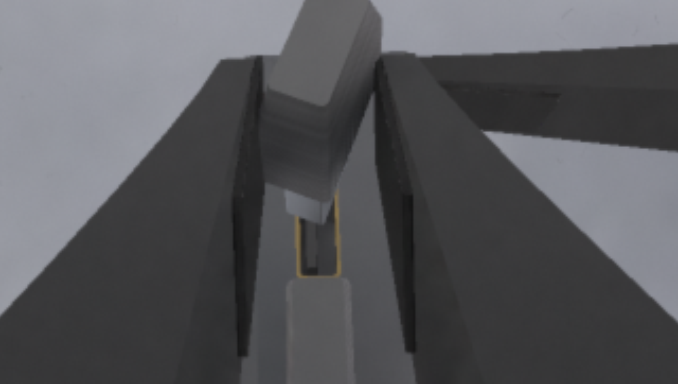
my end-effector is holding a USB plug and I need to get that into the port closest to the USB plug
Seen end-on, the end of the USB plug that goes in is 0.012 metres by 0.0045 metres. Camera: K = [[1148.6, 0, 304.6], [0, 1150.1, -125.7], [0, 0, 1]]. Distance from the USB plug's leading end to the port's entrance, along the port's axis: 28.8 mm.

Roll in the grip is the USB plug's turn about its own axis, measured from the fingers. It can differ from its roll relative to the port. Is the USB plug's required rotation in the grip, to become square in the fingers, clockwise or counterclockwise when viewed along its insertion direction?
Counterclockwise
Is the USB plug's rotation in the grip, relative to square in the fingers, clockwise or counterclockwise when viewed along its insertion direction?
Clockwise
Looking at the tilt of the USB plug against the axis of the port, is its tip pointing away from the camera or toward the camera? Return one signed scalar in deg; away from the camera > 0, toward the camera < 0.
1
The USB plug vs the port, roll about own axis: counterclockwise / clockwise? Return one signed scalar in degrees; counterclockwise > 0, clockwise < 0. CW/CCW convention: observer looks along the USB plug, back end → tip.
-22
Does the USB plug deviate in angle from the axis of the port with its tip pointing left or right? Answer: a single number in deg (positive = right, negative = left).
0
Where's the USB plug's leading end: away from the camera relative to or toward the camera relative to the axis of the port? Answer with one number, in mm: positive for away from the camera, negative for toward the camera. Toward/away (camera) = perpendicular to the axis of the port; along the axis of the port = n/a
-4.9
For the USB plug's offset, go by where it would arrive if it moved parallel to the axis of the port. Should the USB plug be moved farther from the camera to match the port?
Yes
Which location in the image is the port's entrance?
(317, 230)
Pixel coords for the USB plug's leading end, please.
(323, 171)
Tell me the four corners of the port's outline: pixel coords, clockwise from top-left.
(298, 187), (334, 186), (337, 275), (300, 276)
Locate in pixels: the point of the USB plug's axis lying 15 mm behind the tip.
(321, 112)
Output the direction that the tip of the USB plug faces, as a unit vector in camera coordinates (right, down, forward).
[0.02, 0.62, 0.79]
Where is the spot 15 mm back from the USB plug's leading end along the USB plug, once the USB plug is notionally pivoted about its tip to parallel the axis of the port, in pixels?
(321, 109)
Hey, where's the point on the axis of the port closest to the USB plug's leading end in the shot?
(313, 132)
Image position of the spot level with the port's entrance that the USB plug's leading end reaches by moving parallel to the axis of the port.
(326, 266)
